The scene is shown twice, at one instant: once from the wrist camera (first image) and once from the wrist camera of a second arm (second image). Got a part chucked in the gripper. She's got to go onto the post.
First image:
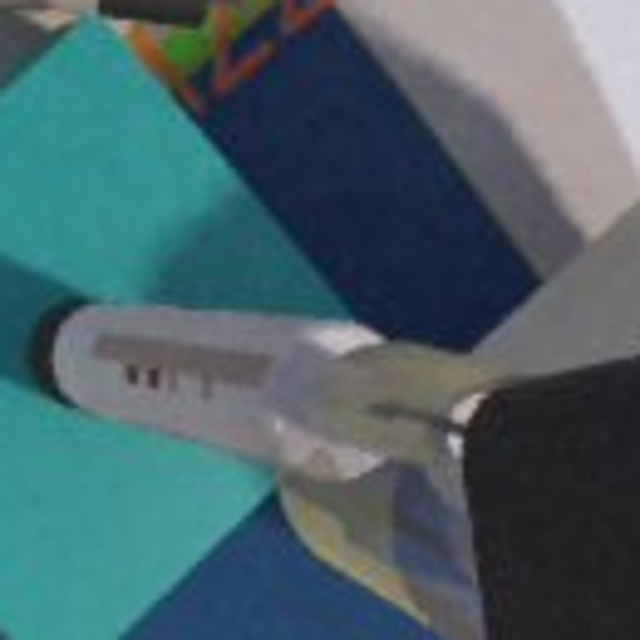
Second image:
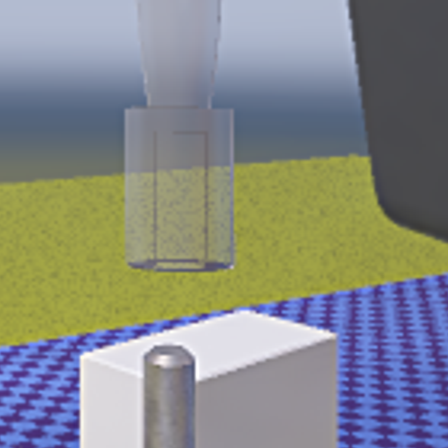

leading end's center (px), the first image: (387, 459)
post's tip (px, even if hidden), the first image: (477, 429)
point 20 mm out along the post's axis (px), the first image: (638, 462)
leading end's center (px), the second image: (179, 265)
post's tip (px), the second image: (169, 350)
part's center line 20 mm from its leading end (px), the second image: (179, 112)
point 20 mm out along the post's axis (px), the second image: (170, 186)
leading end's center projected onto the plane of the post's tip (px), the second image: (179, 326)
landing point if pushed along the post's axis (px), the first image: (335, 446)
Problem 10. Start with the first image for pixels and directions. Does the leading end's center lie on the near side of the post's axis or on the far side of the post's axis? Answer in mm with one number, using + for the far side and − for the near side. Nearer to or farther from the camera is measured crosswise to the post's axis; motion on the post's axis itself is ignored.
-9.8
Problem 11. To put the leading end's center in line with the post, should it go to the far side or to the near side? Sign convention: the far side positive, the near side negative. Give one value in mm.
9.8
